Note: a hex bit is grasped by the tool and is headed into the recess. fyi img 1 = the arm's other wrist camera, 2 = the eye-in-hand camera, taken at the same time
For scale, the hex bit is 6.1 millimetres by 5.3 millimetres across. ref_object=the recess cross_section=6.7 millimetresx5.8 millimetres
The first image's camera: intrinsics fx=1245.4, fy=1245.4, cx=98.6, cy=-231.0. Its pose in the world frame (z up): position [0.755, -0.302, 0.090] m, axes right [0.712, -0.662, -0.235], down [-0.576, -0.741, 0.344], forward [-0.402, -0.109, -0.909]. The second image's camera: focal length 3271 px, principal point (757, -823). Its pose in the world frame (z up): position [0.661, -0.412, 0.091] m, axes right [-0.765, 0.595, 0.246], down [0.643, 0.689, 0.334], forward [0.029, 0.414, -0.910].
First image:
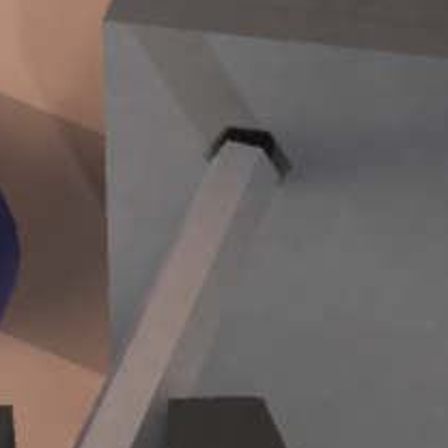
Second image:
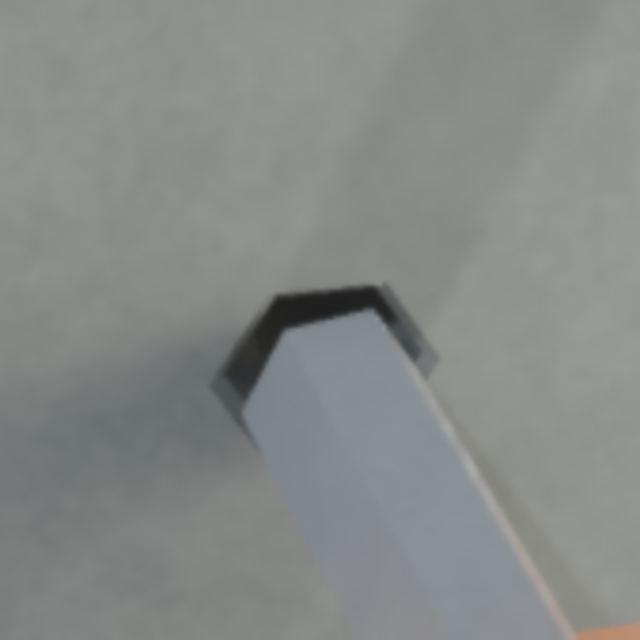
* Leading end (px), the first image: (247, 165)
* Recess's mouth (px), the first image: (247, 160)
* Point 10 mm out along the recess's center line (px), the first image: (232, 239)
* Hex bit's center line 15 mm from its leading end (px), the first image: (188, 297)
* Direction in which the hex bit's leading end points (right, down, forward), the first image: [0.40, -0.42, 0.82]
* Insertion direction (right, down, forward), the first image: [0.23, -0.34, 0.91]
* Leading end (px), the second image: (326, 383)
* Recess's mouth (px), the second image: (325, 372)
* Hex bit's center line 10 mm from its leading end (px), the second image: (424, 563)
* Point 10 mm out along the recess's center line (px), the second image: (365, 587)
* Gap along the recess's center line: 0.6 mm
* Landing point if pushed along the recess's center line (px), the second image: (324, 371)
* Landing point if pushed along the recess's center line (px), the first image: (248, 161)

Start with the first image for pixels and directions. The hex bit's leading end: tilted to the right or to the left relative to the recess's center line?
Right

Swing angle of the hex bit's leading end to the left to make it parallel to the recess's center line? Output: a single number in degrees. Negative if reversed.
9.4

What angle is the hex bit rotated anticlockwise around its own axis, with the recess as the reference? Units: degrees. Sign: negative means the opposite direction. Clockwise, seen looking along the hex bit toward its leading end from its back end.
1.3

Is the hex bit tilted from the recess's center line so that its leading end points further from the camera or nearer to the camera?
Nearer

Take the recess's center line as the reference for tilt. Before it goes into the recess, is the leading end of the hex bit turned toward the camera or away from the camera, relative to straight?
toward

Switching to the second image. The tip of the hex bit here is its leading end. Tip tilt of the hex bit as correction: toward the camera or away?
As correction, the tip should be tilted 3.8° toward the camera.

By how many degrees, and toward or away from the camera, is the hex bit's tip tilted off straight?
3.8 degrees, away from the camera.
